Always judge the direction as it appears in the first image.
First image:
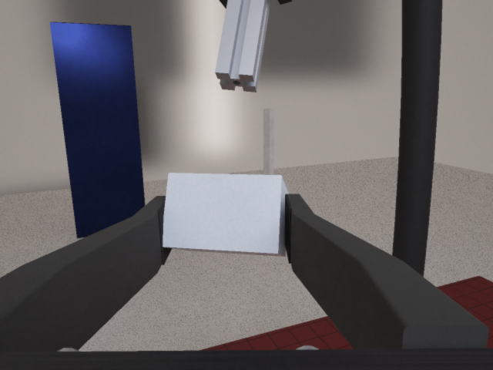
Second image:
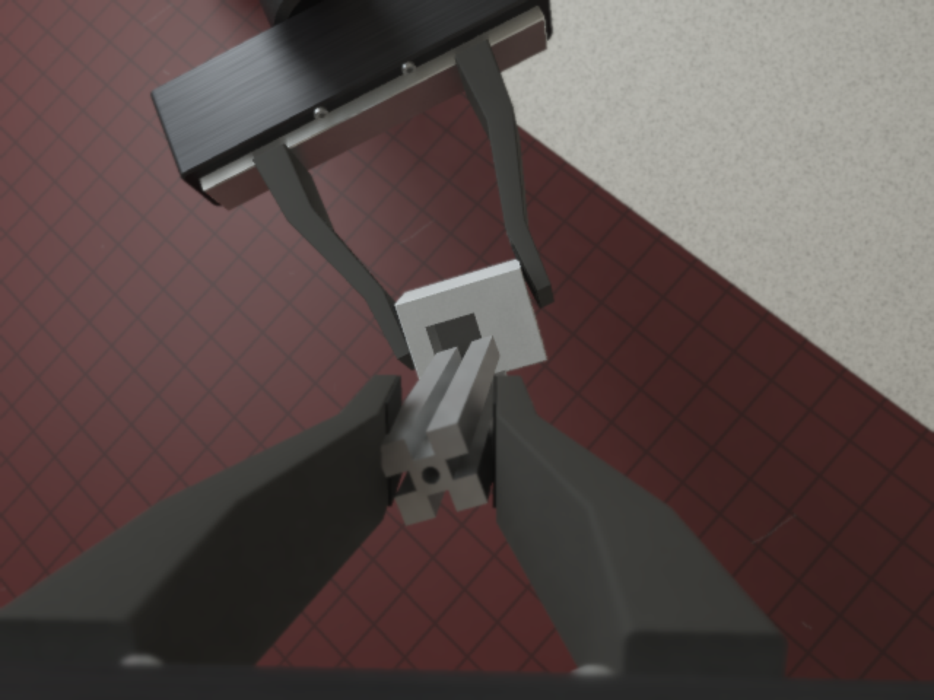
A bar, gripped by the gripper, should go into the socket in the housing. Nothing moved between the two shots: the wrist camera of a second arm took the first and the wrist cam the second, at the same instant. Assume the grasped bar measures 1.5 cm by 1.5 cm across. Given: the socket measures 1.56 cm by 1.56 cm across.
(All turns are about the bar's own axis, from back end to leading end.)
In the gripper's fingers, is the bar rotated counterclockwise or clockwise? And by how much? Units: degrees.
clockwise, 19.7 degrees
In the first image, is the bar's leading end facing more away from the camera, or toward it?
toward
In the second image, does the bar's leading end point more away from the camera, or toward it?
away
